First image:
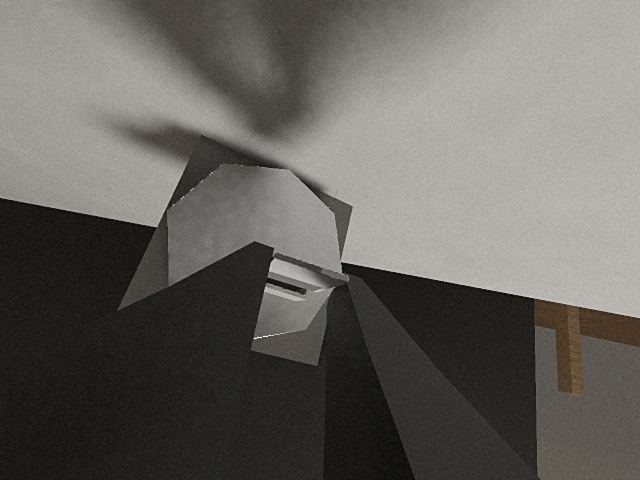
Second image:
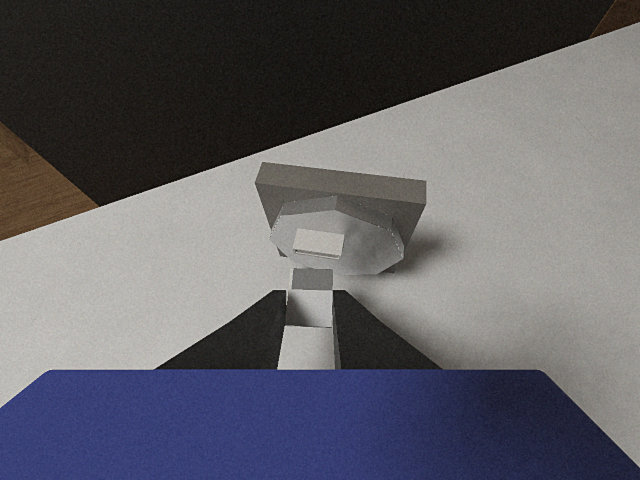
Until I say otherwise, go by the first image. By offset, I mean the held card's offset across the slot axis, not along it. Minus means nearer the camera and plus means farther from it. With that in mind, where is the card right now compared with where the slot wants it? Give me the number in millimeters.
+0.9 mm
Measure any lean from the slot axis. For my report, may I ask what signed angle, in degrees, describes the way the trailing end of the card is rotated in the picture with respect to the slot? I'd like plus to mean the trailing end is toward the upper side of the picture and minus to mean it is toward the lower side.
+4°
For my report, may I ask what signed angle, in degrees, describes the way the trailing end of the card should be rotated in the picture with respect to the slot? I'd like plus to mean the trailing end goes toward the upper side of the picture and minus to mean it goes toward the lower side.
-4°
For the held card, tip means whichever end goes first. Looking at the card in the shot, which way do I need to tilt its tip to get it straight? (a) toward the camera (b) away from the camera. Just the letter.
a
